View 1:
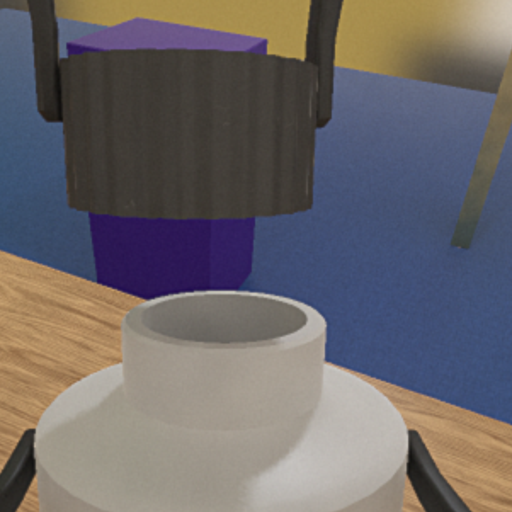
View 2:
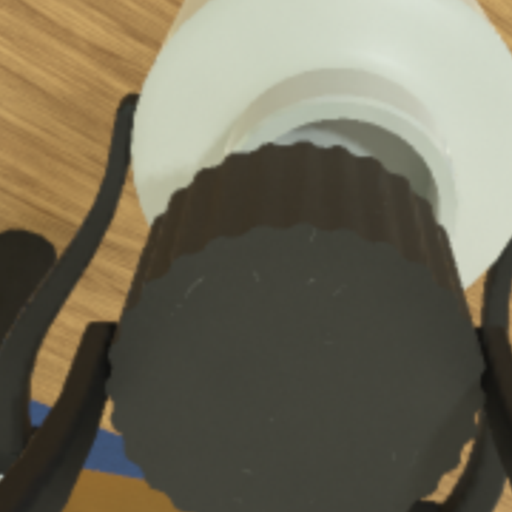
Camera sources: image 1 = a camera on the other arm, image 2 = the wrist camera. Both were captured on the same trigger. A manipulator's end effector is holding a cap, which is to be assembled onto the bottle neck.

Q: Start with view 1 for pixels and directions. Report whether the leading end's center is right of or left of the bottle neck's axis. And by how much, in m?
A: left, 0.0072 m

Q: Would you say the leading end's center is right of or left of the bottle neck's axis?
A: left
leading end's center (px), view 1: (192, 203)
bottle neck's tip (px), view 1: (224, 315)
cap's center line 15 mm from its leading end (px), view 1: (191, 131)
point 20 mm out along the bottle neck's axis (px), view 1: (224, 229)
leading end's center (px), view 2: (297, 287)
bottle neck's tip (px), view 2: (338, 213)
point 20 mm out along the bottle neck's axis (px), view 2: (342, 267)
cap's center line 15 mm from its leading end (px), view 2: (297, 340)
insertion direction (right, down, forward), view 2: [-0.02, -0.33, 0.94]
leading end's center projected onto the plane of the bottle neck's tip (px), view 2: (299, 215)
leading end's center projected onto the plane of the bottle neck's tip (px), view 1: (192, 317)
